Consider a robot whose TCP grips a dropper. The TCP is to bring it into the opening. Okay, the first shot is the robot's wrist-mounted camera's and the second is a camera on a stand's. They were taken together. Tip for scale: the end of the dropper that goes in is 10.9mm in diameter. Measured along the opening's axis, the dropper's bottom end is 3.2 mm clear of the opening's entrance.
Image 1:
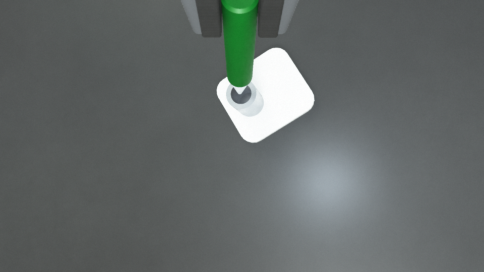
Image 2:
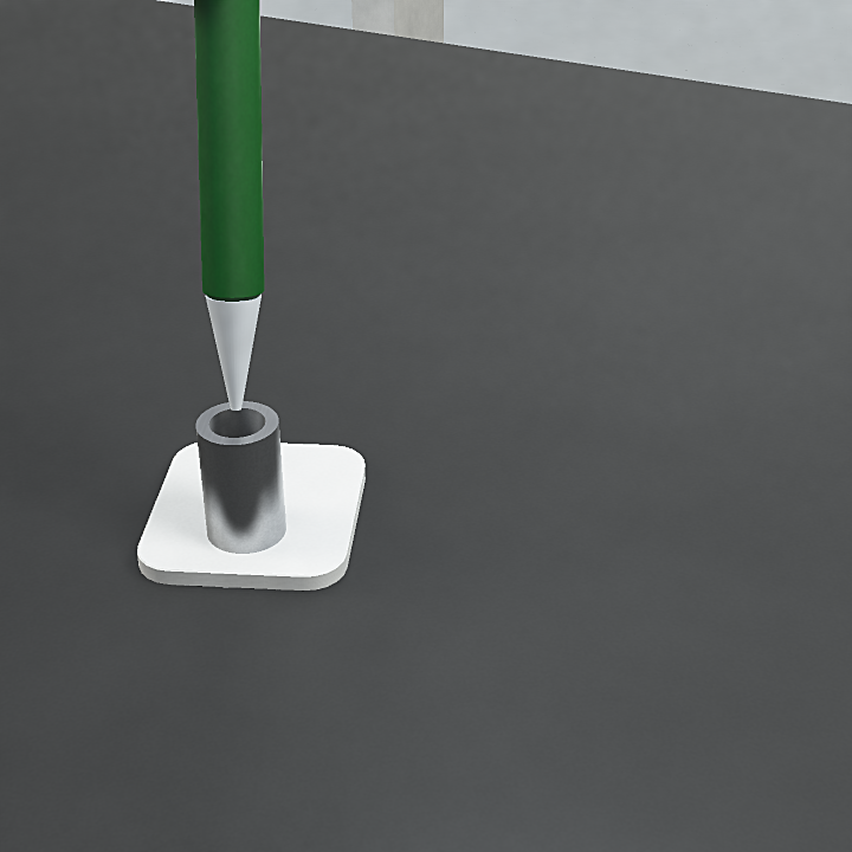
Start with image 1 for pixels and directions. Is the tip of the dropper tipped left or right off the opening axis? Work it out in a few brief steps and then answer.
Tip at (239, 92)
50 mm back along its center line: (239, 52)
If it were straight, that would be at (214, 66)
The difference has a component of 24.4 px right
At about 2.37 px/mm, that's 24.4 / 2.37 = 10.3 mm
Its upper end leans asin(10.3 / 50) = 12° that way, so its tip points left
Answer: left
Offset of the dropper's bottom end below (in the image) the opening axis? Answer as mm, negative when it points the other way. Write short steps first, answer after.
Tip at (239, 92), opening at (241, 93)
Gap along the axis ≈ 3.2 mm
Pushed straight in, it lands at (241, 93)
Its miss has a component of 0.0 px up in the image
Scale that way ≈ 1.83 px/mm
Offset = 0.0 / 1.83 = 0.0 mm
Answer: 0.0
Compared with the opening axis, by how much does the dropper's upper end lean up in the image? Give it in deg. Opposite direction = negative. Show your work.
Tip at (239, 92)
50 mm back along its center line: (239, 52)
If it were straight, that would be at (214, 66)
The difference has a component of 13.4 px up in the image
At about 2.37 px/mm, that's 13.4 / 2.37 = 5.7 mm
Its upper end leans asin(5.7 / 50) = 7° that way, so its tip points down in the image
Answer: +7
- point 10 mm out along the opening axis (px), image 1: (237, 89)
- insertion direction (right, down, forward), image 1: [0.20, 0.11, 0.97]
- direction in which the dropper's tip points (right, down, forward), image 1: [-0.01, 0.23, 0.97]
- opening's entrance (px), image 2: (237, 422)
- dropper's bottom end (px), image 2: (236, 408)
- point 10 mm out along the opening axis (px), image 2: (233, 380)
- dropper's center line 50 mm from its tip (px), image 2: (230, 159)
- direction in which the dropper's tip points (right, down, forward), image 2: [-0.02, 0.95, 0.32]
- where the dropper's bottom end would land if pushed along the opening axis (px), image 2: (237, 422)
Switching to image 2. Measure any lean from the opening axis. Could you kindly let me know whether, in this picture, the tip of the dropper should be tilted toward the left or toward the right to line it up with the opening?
The tip should be tilted toward the right.
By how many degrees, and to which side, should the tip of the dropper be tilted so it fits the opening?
4° to the right
